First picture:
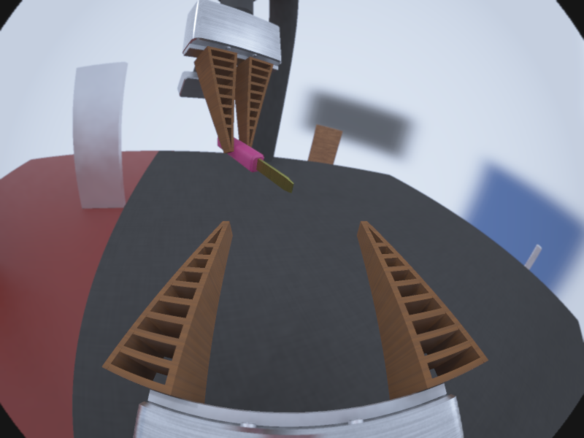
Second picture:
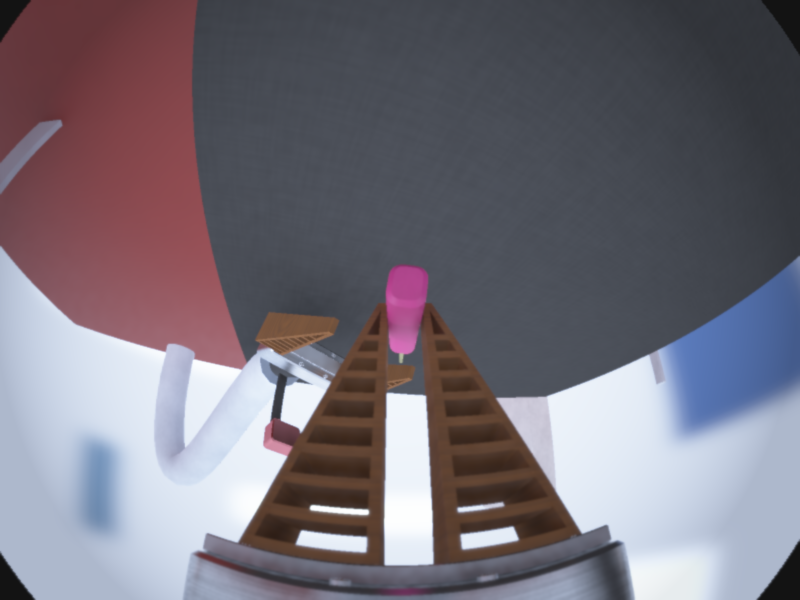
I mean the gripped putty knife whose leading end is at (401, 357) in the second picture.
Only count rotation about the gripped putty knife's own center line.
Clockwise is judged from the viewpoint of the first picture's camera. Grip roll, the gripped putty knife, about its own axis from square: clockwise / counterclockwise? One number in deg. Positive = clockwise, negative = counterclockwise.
-8
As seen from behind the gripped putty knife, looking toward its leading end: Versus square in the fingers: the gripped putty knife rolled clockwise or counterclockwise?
clockwise
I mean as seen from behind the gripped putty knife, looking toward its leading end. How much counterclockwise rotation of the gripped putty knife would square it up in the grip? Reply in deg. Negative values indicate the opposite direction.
8
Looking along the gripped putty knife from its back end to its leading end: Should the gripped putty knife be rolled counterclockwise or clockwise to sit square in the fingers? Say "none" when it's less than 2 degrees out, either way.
counterclockwise
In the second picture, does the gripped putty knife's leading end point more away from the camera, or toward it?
away
